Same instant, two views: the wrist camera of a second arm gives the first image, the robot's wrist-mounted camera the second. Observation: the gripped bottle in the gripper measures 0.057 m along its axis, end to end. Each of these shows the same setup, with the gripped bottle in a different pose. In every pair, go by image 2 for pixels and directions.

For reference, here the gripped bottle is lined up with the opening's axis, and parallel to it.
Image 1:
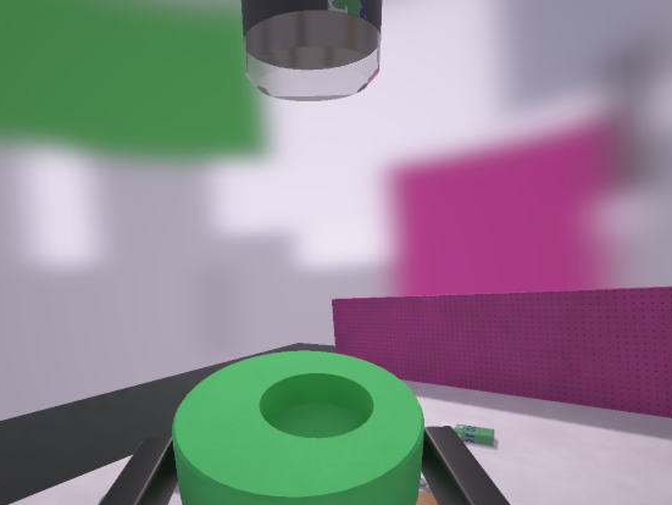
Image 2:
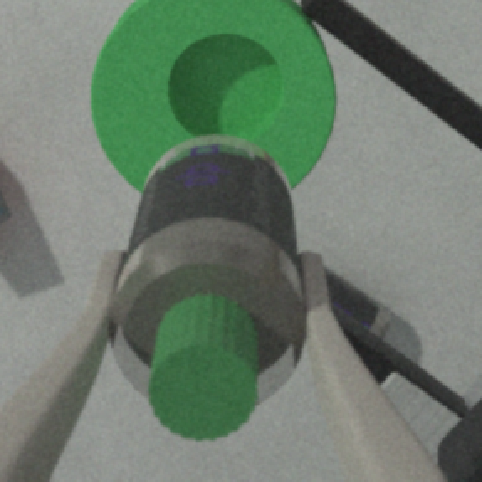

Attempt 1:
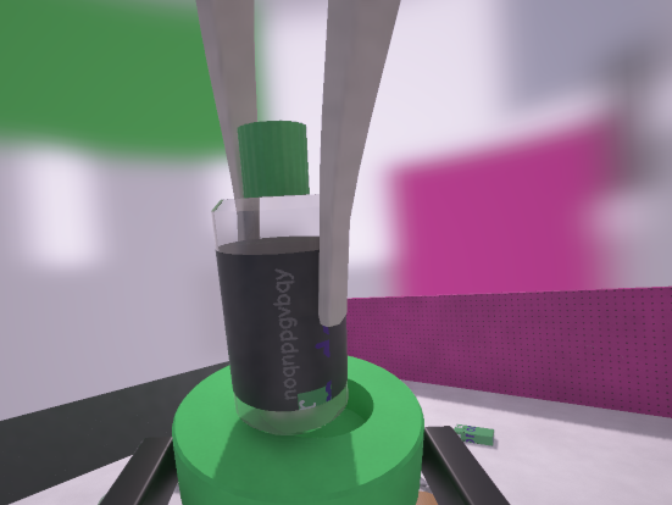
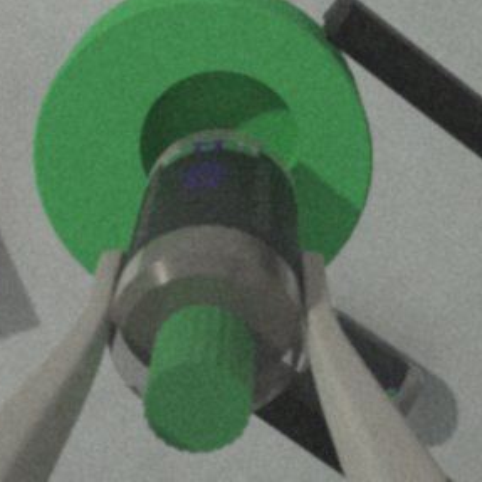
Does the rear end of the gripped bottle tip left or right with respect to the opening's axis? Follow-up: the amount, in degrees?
left, 1 degree

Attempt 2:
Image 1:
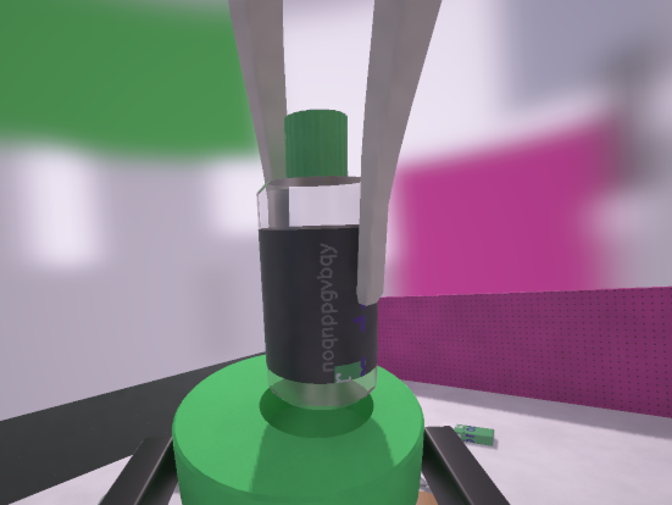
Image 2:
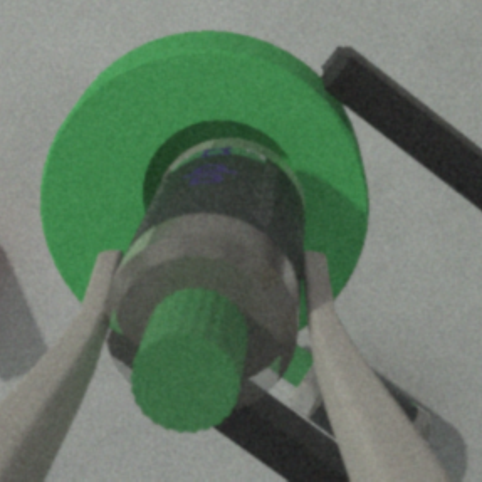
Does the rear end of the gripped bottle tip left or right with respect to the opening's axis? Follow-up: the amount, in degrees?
left, 3 degrees

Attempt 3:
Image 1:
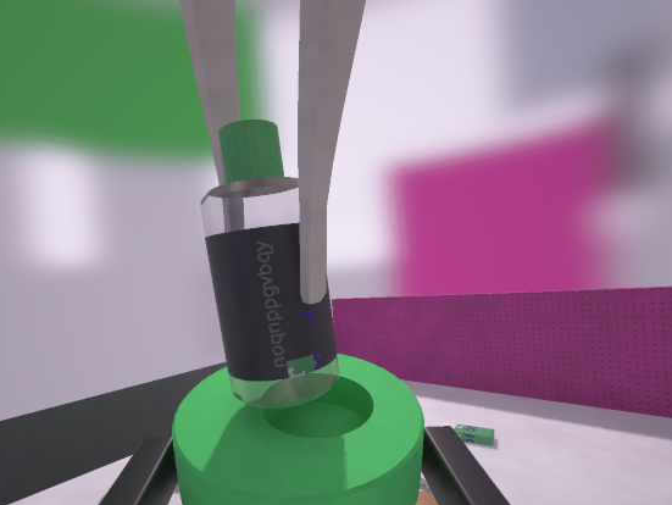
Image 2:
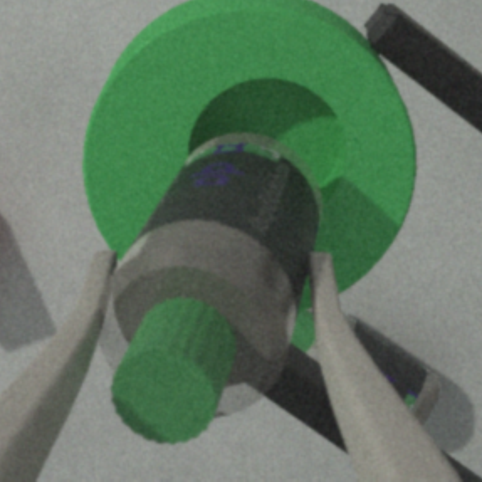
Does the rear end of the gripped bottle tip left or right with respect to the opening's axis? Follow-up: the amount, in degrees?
left, 10 degrees

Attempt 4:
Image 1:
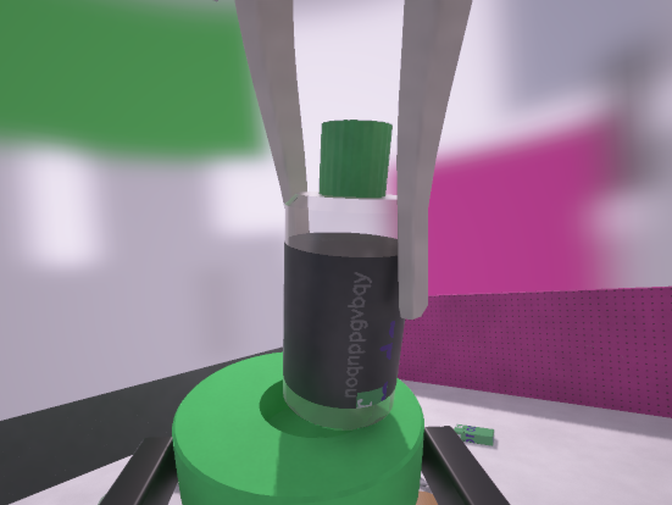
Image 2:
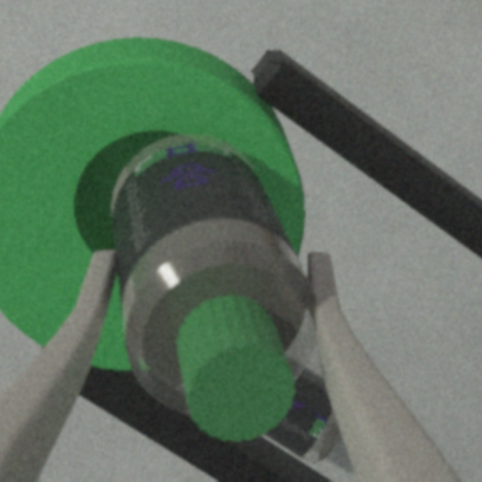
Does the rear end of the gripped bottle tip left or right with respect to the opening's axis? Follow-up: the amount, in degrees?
right, 5 degrees

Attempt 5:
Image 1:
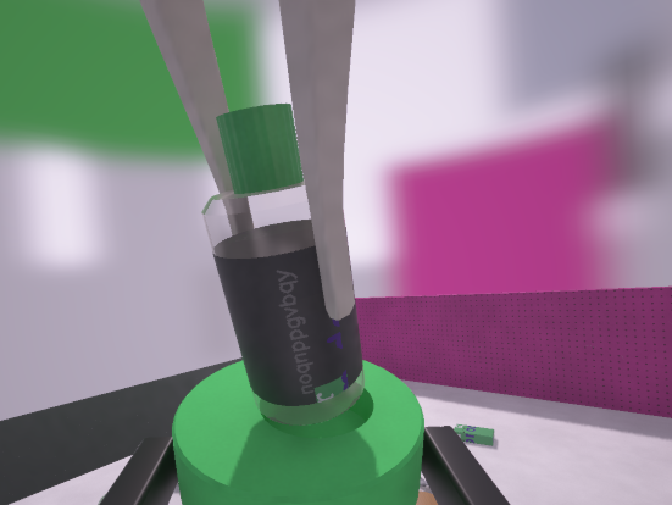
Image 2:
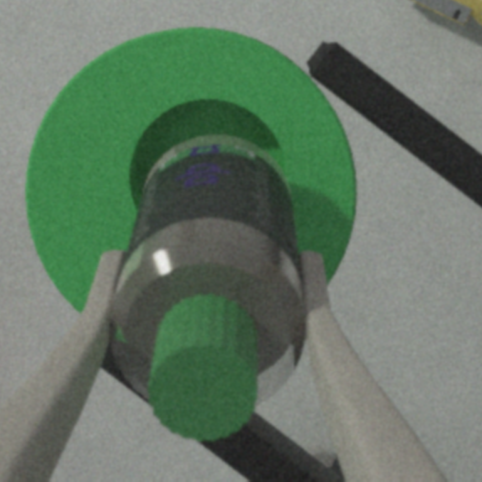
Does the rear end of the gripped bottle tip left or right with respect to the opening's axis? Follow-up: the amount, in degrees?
right, 1 degree
